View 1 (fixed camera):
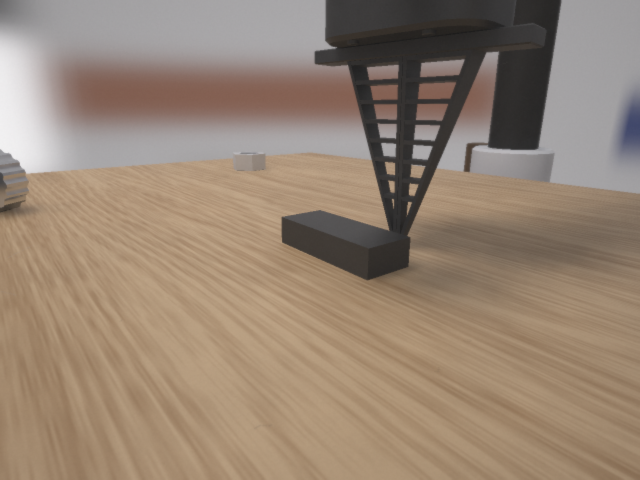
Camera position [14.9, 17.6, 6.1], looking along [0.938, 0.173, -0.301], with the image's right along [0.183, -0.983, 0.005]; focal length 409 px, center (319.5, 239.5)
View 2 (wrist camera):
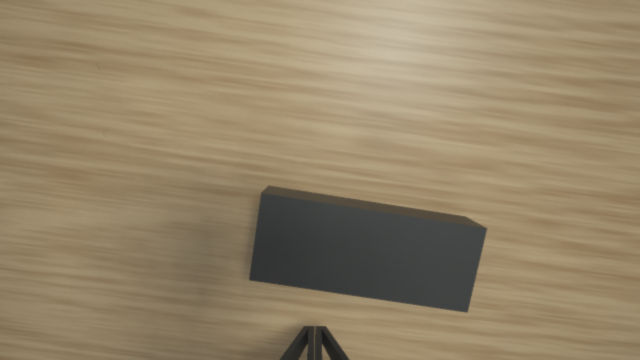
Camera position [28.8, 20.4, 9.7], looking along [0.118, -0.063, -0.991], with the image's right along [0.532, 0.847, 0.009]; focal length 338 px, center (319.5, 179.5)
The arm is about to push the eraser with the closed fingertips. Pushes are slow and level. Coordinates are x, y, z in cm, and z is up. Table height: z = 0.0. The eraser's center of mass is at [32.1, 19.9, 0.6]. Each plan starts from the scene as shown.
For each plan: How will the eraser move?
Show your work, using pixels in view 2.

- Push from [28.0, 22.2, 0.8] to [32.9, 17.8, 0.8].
Center of mass: [363, 246]
Path: [359, 71] to [317, 310]
Looking along the push, its line passes 1.0 cm right of the center of mass.
Pushing on the right turns it counterclockwise.
Answer: It slides, and turns counterclockwise by about 50° (seen from above).

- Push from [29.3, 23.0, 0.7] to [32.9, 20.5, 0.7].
Center of mass: [363, 246]
Path: [411, 98] to [400, 258]
Looking along the push, its line passes 1.0 cm left of the center of mass.
Pushing on the left turns it clockwise.
Answer: It slides, and turns clockwise by about 25° (seen from above).
